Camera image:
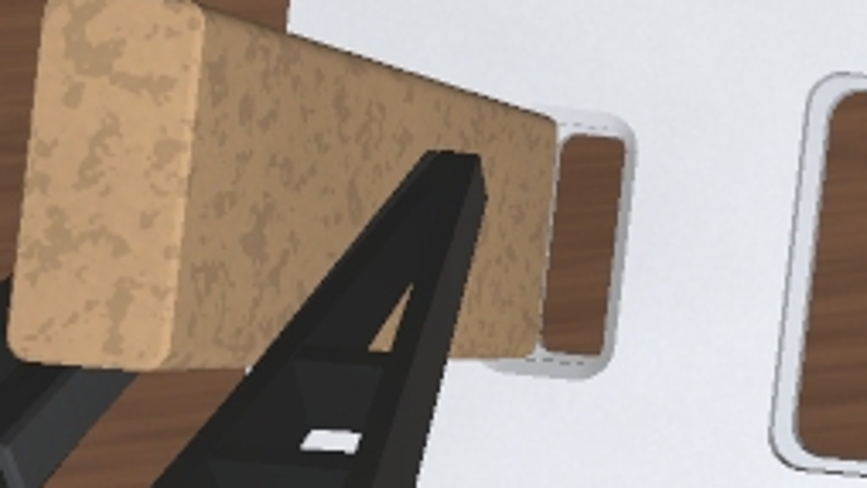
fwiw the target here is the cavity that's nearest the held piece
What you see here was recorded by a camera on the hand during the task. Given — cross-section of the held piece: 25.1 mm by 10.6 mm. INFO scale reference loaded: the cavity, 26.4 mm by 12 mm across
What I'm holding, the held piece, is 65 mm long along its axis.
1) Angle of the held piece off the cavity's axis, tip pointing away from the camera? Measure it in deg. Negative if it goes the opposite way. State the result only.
-4

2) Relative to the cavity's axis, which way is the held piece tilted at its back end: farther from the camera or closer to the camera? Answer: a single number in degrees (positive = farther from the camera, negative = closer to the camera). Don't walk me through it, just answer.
4

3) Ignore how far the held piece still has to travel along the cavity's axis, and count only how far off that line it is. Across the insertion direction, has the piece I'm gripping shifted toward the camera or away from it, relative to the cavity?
It has shifted away from the camera.

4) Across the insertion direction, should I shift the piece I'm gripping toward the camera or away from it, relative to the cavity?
I should shift it toward the camera.
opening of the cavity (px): (554, 242)
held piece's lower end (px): (497, 233)
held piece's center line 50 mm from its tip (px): (226, 195)
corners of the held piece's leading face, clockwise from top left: (457, 107), (561, 116), (537, 359), (431, 350)
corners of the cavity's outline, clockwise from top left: (511, 116), (624, 129), (596, 367), (483, 356)
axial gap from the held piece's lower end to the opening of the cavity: 13.5 mm
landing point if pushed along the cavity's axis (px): (537, 237)
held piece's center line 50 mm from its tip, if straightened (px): (278, 212)
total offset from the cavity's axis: 1.9 mm
